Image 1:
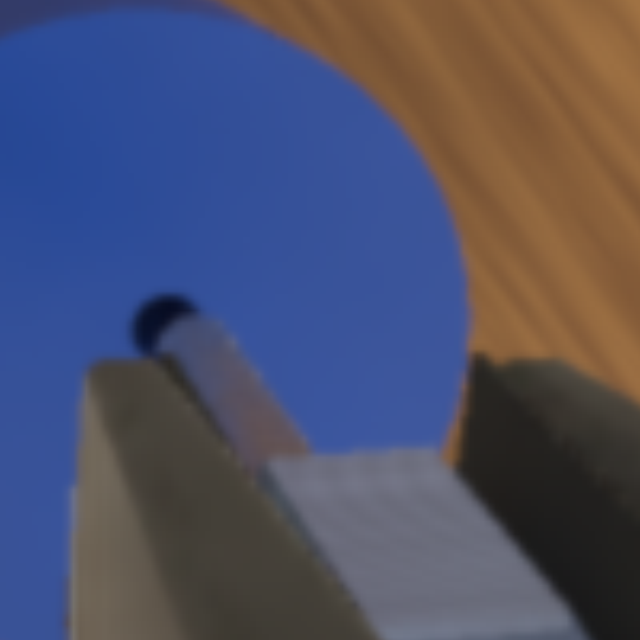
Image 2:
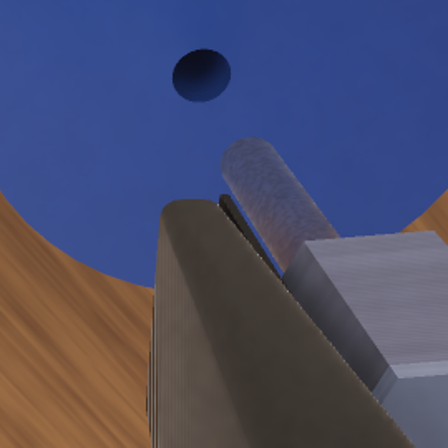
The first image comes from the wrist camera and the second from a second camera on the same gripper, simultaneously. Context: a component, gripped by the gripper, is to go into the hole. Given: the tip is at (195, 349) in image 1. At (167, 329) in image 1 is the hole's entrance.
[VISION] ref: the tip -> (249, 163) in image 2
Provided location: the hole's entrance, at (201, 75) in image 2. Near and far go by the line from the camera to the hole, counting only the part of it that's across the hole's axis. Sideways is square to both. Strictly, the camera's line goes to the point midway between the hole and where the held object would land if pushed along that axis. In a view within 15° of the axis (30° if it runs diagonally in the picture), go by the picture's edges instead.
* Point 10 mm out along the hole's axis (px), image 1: (209, 381)
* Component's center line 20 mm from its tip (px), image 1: (298, 507)
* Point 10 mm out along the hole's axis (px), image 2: (230, 127)
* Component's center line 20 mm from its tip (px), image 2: (329, 281)
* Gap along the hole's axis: 11.3 mm
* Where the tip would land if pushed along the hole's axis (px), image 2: (215, 102)
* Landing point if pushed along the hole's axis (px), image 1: (148, 292)
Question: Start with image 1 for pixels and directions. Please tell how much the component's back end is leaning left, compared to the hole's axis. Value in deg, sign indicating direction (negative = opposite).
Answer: 0
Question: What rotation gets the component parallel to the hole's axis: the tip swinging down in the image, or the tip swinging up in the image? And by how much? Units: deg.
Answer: 5° down
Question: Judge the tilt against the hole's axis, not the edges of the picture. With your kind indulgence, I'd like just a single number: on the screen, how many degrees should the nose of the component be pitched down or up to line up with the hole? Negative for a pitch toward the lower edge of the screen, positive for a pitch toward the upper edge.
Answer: -5°
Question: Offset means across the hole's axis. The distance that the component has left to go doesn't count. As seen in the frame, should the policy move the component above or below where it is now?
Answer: Below
